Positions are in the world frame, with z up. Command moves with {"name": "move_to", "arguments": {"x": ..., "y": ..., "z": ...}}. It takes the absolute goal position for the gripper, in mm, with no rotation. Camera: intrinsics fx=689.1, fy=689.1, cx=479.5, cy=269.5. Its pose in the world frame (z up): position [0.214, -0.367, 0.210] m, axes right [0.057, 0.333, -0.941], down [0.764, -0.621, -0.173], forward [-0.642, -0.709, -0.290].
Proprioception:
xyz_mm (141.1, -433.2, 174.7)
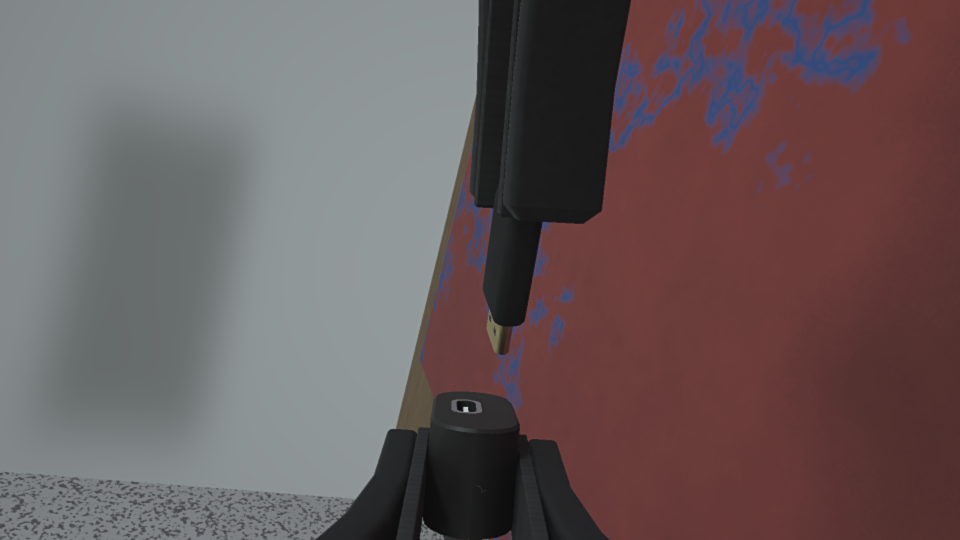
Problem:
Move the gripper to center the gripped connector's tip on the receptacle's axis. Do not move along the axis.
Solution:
{"name": "move_to", "arguments": {"x": 140.7, "y": -434.3, "z": 178.8}}
